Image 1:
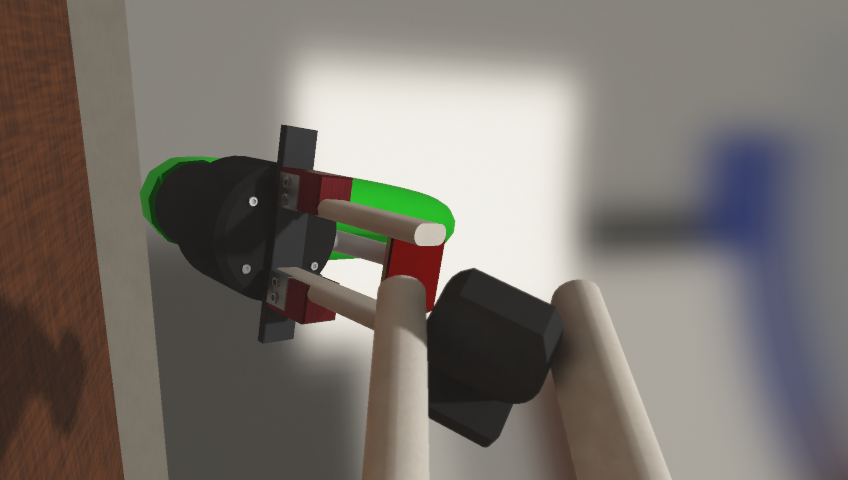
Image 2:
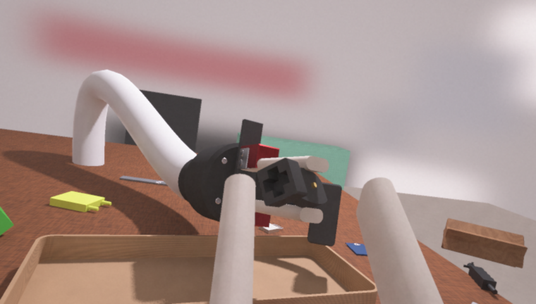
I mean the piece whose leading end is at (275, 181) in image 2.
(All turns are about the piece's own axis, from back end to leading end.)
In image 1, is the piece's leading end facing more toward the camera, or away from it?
Away
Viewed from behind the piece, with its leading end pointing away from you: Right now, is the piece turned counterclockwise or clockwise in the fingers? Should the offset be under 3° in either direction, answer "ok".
Clockwise
